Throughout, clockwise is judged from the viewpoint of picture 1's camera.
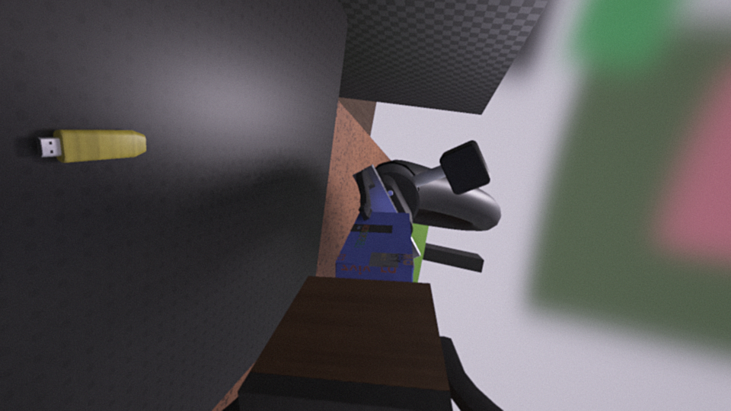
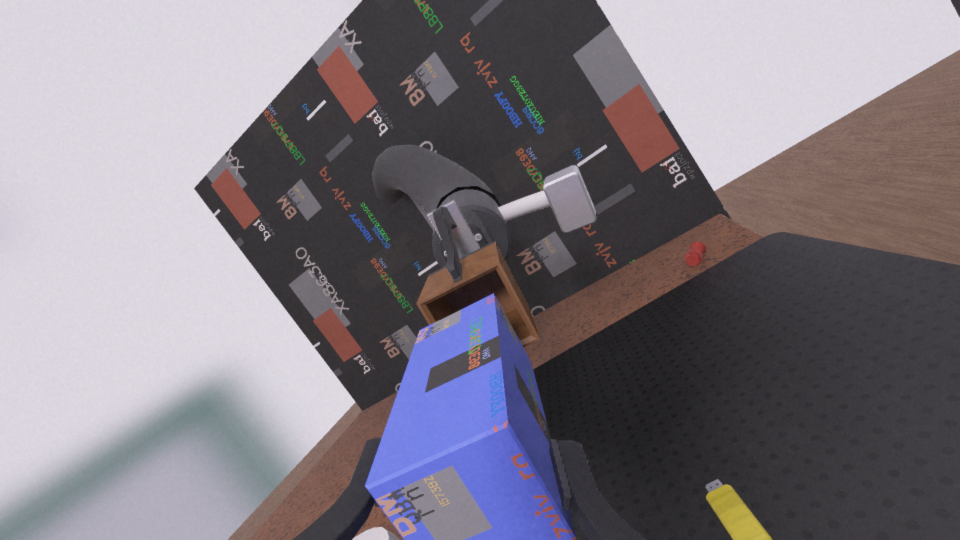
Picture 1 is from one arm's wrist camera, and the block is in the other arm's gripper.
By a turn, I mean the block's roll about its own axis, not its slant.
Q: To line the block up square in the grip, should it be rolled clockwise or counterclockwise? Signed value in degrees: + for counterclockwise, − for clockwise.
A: 29
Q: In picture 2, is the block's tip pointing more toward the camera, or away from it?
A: away
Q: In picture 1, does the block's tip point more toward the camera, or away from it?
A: toward
